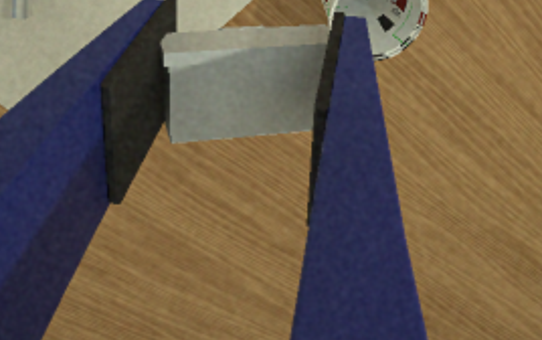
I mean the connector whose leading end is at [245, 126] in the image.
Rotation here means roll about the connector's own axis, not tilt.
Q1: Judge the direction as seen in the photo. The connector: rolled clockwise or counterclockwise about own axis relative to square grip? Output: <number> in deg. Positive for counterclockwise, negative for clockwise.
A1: 23
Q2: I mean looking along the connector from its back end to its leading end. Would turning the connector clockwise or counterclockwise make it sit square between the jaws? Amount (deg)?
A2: 23° clockwise
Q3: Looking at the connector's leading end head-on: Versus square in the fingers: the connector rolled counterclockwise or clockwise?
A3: clockwise
